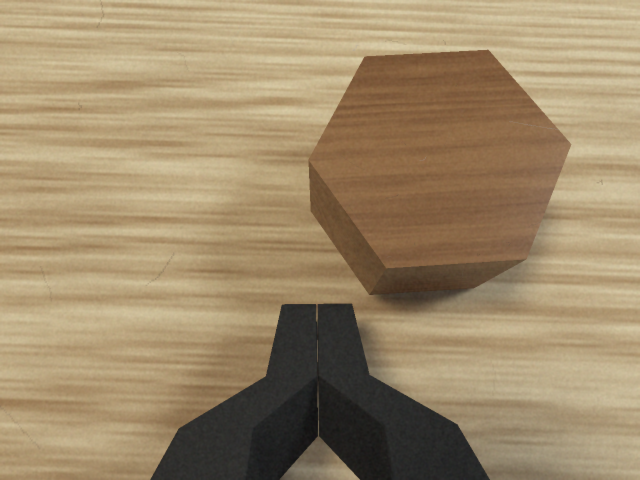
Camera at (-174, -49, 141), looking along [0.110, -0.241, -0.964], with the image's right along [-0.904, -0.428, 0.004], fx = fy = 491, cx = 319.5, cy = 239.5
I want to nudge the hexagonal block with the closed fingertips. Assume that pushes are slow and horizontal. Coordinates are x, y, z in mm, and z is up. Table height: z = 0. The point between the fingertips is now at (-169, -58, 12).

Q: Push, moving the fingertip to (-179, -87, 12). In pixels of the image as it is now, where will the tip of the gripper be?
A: (397, 251)

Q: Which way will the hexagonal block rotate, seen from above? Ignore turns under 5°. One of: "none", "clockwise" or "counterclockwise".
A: counterclockwise
